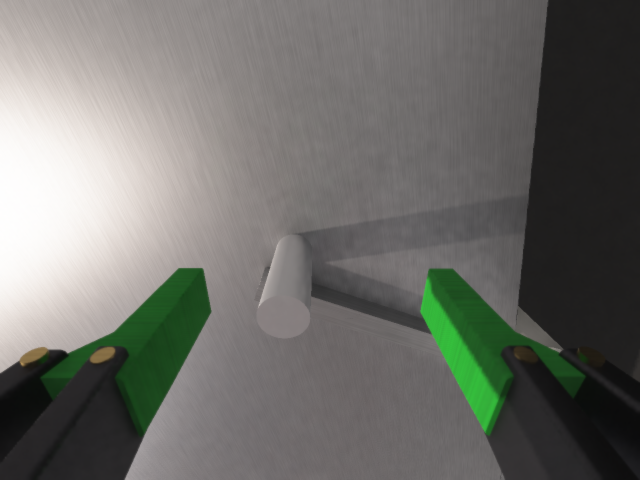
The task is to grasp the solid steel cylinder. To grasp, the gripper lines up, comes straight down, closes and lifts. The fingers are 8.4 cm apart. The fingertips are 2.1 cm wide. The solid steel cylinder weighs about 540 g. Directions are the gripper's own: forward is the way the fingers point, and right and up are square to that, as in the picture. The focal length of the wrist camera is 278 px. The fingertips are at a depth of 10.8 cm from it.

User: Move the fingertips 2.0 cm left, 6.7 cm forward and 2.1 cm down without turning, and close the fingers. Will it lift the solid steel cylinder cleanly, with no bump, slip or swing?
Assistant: No.

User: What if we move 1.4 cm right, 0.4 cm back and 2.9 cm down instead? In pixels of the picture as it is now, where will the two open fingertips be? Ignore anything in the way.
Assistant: (249, 355) and (450, 354)

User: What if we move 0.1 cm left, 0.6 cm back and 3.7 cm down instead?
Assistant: (214, 373) and (412, 372)

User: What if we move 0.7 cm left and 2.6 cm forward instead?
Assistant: (212, 259) and (390, 259)
